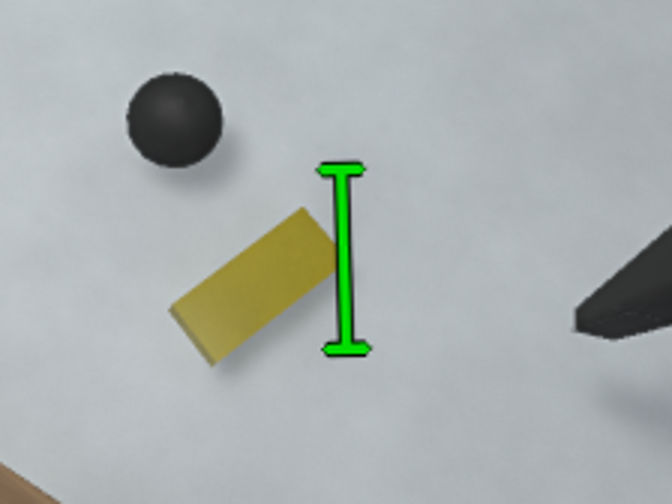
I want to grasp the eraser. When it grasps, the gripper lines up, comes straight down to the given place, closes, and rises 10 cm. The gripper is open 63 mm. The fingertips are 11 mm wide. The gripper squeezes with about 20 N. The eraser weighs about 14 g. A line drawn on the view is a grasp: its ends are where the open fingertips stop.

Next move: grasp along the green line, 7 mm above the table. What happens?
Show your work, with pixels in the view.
Open fingertips: [346, 348] and [341, 169]
Way in: clear.
The fingers overlap it by 5 mm from their tips.
They only catch its edge, so the first finger pushes it aside.
Answer: A finger catches its edge, and pushes it aside.
